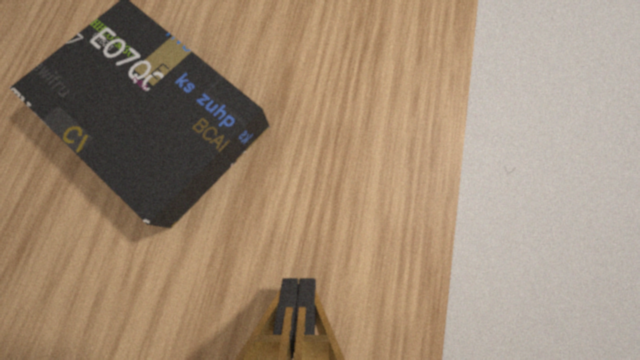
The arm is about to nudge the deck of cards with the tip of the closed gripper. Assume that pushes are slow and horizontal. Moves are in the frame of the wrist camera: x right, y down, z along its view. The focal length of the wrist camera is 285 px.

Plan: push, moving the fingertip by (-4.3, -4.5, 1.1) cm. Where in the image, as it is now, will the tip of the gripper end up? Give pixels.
(191, 162)

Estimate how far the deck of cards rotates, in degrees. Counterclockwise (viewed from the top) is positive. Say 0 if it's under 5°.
0
